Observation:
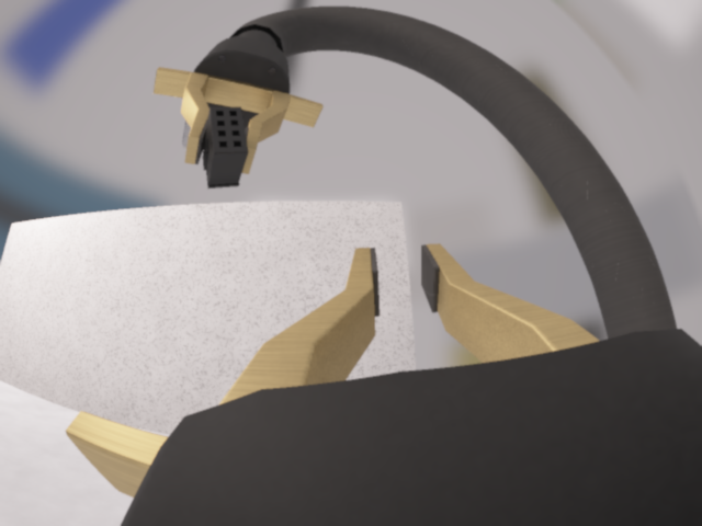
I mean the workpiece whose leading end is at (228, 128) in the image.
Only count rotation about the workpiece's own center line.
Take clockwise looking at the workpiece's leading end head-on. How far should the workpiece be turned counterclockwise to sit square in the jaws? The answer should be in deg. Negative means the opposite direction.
-16.6
